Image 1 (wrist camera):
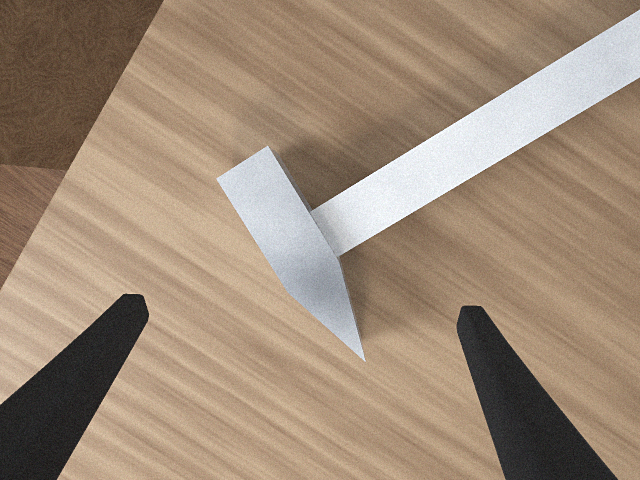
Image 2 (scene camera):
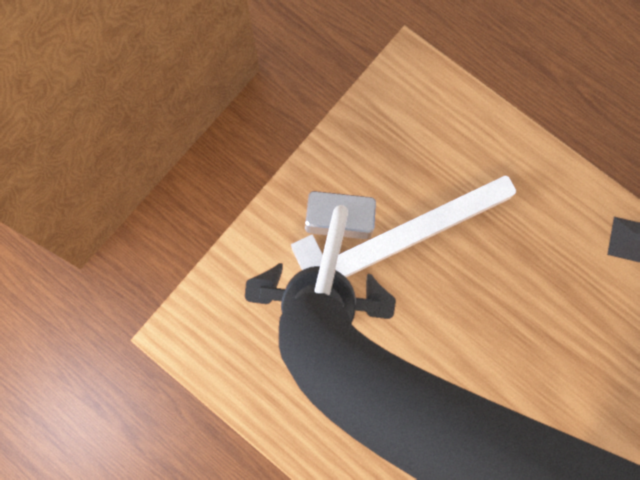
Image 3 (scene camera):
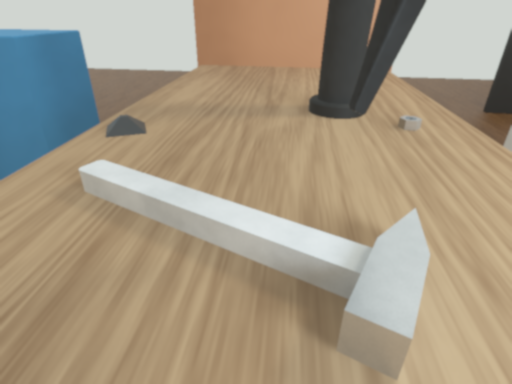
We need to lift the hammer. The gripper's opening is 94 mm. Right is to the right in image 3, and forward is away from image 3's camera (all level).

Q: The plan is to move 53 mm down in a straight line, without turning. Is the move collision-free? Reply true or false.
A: true
